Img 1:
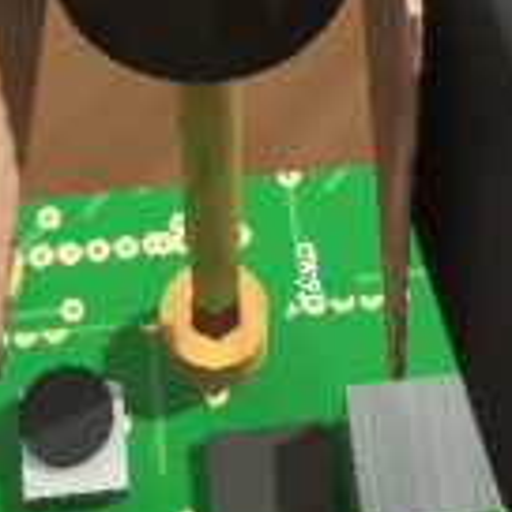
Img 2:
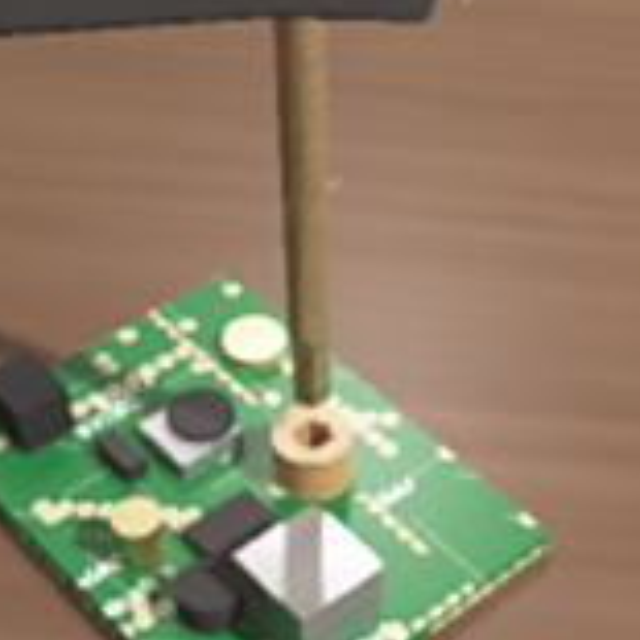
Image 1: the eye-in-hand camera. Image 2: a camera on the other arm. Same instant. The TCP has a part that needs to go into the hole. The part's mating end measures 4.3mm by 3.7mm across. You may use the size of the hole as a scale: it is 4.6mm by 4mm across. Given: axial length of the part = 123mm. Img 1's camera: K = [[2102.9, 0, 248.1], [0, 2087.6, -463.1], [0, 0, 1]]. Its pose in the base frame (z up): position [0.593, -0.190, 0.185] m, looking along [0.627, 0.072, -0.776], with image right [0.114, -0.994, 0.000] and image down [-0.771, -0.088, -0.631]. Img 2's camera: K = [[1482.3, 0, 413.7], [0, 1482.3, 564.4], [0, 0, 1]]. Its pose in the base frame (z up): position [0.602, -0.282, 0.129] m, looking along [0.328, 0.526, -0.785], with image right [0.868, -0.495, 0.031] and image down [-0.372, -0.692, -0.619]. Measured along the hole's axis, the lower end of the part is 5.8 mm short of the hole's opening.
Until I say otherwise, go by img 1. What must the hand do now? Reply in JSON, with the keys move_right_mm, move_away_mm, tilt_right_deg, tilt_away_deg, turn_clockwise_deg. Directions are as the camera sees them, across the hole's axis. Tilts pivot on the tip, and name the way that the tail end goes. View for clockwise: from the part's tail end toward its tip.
{"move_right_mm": -0.1, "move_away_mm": 0.0, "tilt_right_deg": 0, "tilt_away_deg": 0, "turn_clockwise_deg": 0}
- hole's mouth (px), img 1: (214,313)
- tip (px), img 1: (214,288)
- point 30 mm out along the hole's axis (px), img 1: (209,170)
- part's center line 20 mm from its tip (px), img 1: (211,193)
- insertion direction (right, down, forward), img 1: [0.00, 0.63, 0.78]
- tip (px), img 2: (311,396)
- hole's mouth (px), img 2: (312,433)
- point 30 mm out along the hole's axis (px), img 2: (304,214)
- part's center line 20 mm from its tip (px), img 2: (306,250)
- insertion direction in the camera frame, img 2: [-0.03, 0.62, 0.78]
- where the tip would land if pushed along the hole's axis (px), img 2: (312,434)
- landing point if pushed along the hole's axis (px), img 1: (215,313)
